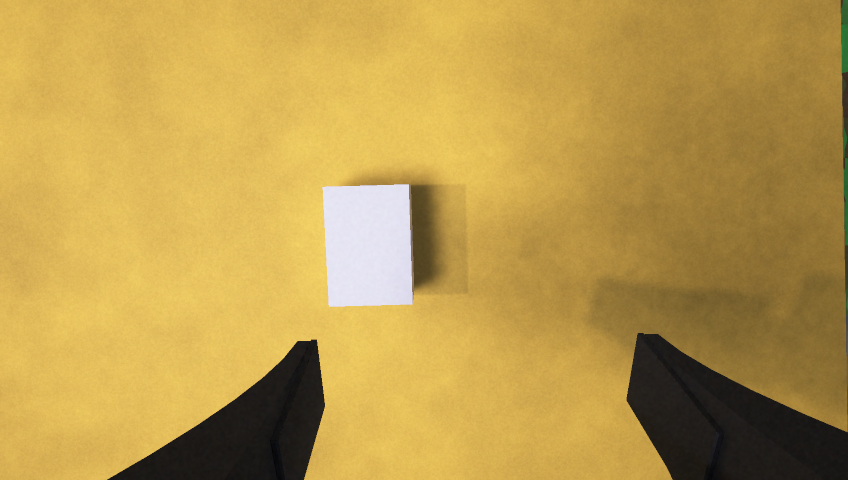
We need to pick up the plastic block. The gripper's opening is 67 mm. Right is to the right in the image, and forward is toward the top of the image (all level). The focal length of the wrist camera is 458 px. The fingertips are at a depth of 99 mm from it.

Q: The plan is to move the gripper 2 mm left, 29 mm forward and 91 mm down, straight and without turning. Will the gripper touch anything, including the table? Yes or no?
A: Yes

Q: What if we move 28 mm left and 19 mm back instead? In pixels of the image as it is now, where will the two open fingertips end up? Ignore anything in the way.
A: (196, 455) and (498, 449)

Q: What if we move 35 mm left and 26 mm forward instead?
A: (151, 252) and (468, 245)

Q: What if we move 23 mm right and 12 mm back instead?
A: (428, 426) and (734, 420)

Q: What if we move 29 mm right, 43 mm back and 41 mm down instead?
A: (446, 452) and (659, 448)

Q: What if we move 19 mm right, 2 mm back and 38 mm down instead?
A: (414, 328) and (638, 324)

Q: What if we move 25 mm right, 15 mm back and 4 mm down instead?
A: (435, 431) and (729, 425)

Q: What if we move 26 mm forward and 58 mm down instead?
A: (358, 231) and (558, 226)
